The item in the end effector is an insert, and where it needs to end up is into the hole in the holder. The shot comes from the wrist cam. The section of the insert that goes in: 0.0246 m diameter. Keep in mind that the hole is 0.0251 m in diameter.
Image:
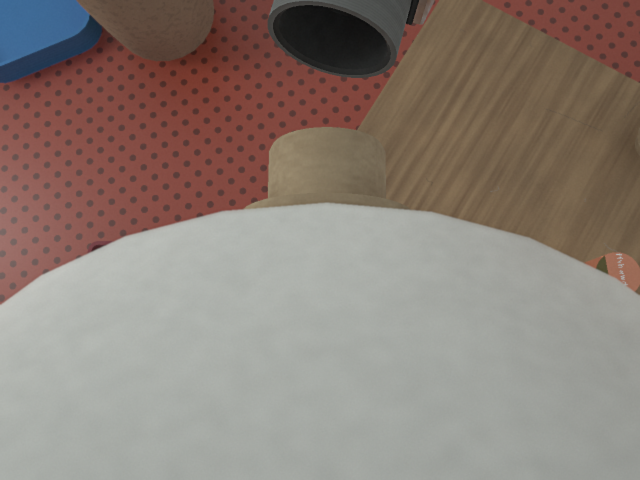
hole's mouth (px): (331, 43)
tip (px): (327, 149)
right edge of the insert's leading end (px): (380, 152)
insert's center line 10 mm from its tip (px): (326, 194)
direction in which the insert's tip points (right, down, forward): [0.01, -0.98, 0.21]
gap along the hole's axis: 24.6 mm
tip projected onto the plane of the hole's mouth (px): (355, 46)
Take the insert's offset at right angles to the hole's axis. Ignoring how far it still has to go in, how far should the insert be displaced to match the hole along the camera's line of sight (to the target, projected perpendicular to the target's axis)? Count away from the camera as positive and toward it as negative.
+2.0 mm
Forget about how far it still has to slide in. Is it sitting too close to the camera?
Yes
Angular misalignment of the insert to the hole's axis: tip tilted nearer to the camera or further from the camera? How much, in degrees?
4 degrees further
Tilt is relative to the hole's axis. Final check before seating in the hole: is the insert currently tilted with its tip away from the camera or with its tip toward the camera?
It is tilted with its tip 4° away from the camera.
